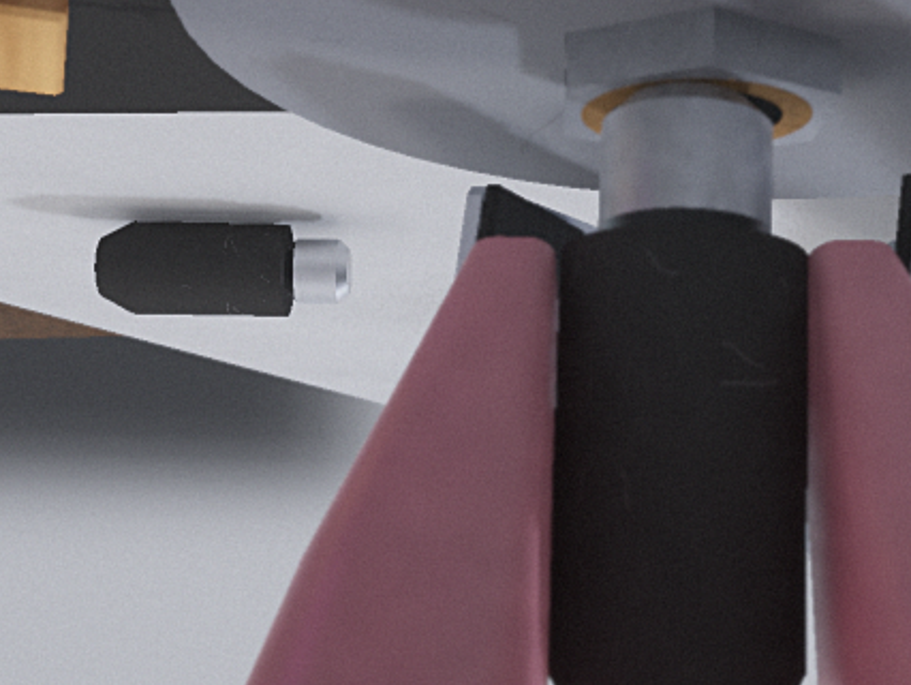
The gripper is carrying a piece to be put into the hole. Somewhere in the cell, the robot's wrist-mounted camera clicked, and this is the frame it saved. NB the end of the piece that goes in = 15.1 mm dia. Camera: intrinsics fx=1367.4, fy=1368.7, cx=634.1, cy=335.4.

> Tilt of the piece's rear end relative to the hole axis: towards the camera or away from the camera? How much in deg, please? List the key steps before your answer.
If it were straight, the piece would be seen about 72° from end-on
It's seen about 69° from end-on
Its rear end leans 72 - 69 = 3° towards the camera, so its leading end points away from the camera
So: 3 degrees towards

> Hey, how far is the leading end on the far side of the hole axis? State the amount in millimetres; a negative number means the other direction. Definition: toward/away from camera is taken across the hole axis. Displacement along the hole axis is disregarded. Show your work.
Leading end at (687, 104), hole at (696, 116)
Gap along the axis ≈ 0.5 mm
Pushed straight in, it lands at (687, 99)
Its miss has a component of 17.1 px towards the camera
Scale that way ≈ 3.44 px/mm
Offset = 17.1 / 3.44 = 5.0 mm
So: -5.0

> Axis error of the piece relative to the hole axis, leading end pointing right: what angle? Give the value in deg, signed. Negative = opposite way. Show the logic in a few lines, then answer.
Leading end at (687, 104)
30 mm back along its center line: (680, 442)
If it were straight, that would be at (688, 444)
The difference has a component of 8.5 px left
At about 11.83 px/mm, that's 8.5 / 11.83 = 0.7 mm
Its rear end leans asin(0.7 / 30) = 1° that way, so its leading end points right
So: 1

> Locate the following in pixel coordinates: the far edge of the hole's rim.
(696, 141)

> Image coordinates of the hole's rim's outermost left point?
(610, 117)

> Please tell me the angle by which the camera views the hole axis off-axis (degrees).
73

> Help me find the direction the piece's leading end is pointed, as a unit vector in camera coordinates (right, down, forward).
[0.03, -0.98, 0.20]

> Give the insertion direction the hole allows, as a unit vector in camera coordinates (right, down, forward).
[0.00, -0.99, 0.15]

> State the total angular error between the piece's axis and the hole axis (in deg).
4
